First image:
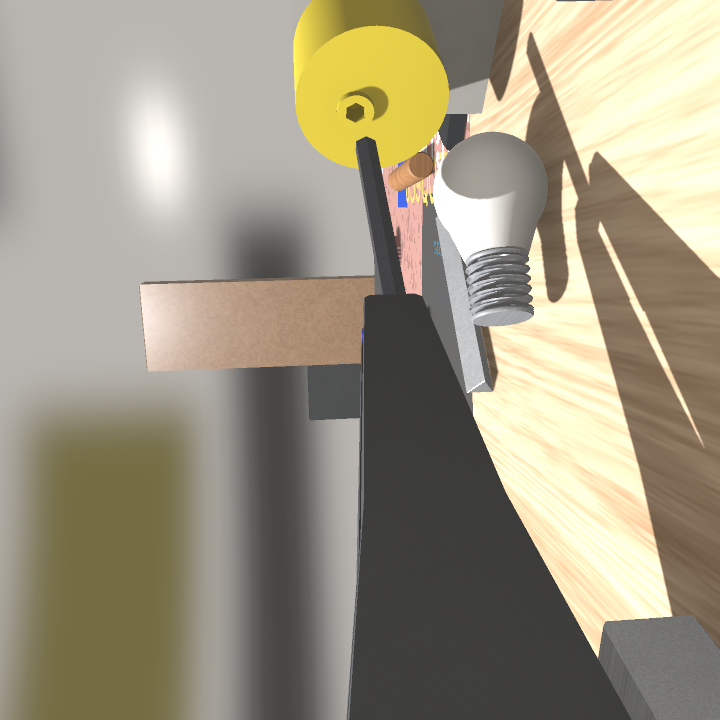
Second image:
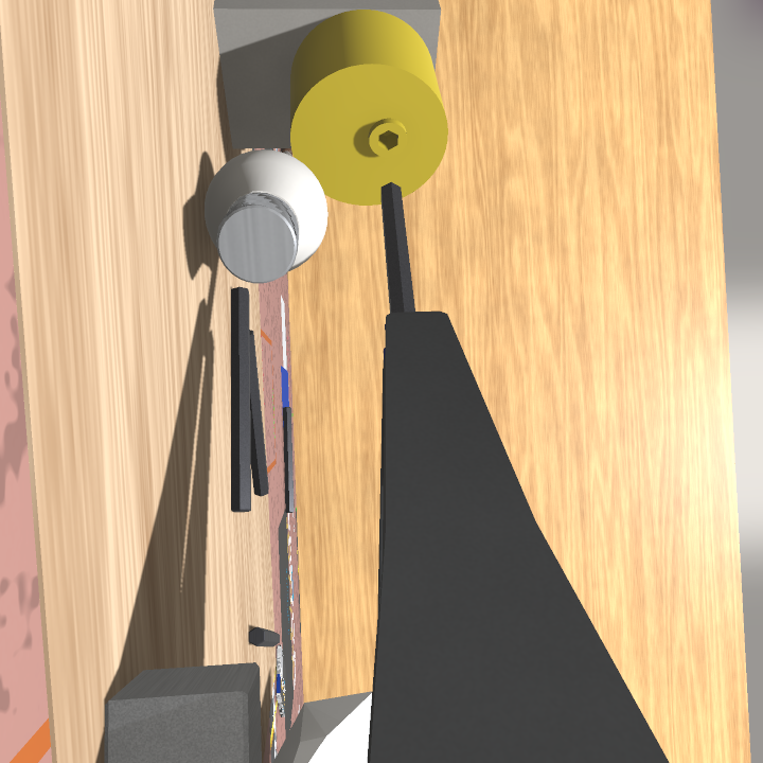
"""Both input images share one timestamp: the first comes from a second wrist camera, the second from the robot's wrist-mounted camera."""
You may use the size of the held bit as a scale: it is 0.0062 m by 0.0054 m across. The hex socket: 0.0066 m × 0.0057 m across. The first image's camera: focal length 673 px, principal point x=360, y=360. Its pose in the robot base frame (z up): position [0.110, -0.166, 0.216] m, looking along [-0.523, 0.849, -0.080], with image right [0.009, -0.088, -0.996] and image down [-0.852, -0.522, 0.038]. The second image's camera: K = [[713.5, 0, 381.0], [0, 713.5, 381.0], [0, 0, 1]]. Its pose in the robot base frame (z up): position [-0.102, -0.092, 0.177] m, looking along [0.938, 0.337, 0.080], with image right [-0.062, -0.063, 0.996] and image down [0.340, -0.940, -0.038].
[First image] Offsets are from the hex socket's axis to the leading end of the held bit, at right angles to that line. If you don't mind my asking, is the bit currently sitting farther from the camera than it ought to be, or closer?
closer
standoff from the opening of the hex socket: 20.7 mm
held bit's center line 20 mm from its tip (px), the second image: x=394, y=232
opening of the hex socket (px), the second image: x=388, y=140
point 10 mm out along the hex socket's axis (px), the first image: x=358, y=131
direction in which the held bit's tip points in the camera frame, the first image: [-0.12, -0.83, 0.55]
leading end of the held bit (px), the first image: x=365, y=144
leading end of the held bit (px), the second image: x=390, y=191
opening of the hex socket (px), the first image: x=355, y=112
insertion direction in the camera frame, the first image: [-0.08, -0.77, 0.63]
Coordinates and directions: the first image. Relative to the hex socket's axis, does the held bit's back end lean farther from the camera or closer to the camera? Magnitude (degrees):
6° farther
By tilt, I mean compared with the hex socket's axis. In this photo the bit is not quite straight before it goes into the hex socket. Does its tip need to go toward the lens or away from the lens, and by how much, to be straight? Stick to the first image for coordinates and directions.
Away from the lens, 6°
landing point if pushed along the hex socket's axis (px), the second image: x=384, y=148
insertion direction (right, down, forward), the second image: [-0.08, -0.77, 0.63]
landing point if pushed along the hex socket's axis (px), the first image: x=359, y=104
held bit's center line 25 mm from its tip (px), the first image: x=377, y=208
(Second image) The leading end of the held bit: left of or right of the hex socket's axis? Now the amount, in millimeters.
1.5 mm left
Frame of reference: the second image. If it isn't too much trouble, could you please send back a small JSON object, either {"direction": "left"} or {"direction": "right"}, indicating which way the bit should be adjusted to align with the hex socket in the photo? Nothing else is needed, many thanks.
{"direction": "right"}
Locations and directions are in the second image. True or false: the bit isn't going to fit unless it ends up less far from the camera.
True
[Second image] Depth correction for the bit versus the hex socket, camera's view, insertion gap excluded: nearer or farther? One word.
nearer
